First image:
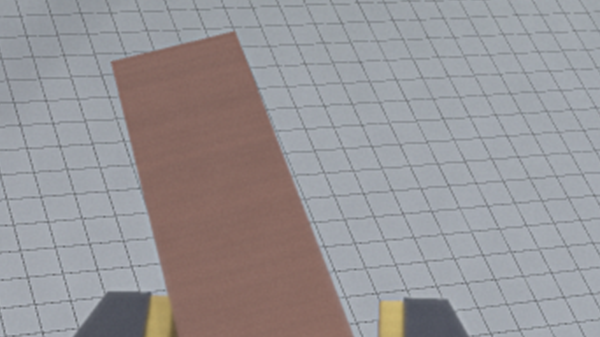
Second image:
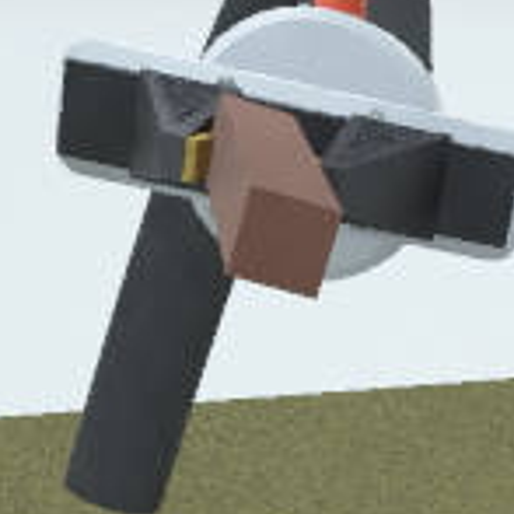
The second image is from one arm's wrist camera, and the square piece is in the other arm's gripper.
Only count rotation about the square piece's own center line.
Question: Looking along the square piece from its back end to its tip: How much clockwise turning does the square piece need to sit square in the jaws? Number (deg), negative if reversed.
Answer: 8
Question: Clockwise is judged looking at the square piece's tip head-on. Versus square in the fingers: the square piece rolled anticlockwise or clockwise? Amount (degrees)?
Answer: Clockwise, 8 degrees
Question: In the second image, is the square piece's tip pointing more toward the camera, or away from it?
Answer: Toward
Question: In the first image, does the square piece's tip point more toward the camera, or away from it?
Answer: Away
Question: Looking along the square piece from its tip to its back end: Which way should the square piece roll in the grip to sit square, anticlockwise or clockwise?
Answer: Anticlockwise
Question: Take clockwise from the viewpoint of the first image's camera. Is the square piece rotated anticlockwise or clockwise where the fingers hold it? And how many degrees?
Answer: Anticlockwise, 8 degrees
